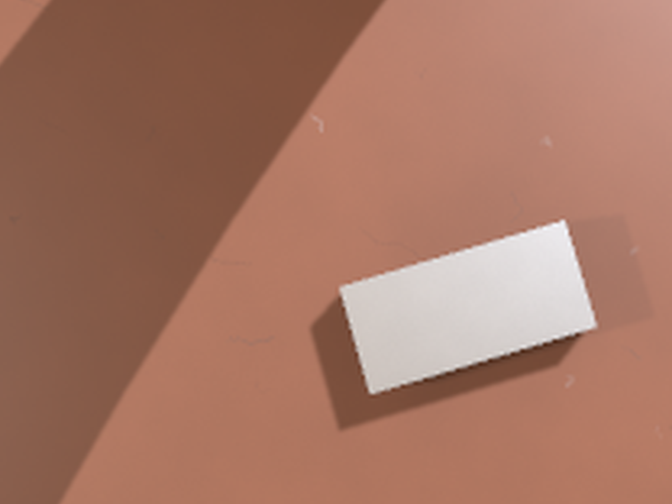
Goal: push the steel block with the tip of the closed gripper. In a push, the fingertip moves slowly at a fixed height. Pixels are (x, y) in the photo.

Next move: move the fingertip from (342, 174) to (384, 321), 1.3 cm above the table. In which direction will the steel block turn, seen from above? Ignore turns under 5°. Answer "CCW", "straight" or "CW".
CCW
